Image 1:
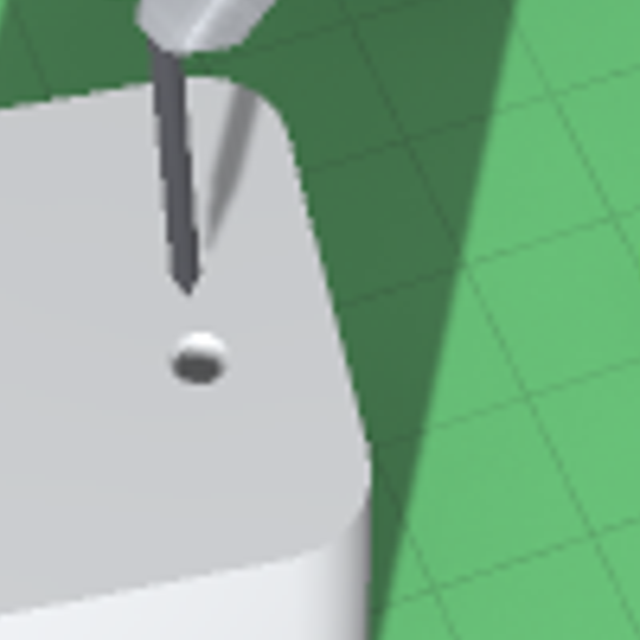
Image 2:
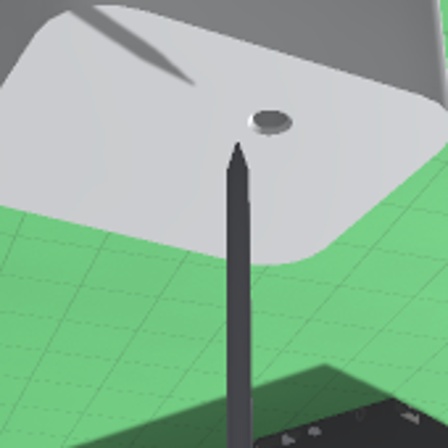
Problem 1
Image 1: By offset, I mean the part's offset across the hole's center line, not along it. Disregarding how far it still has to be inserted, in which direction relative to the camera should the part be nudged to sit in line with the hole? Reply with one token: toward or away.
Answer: toward
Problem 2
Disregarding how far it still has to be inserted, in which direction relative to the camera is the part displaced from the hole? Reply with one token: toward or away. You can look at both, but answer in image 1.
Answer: away
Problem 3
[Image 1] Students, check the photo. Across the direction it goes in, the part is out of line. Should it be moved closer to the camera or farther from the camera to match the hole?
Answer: Closer
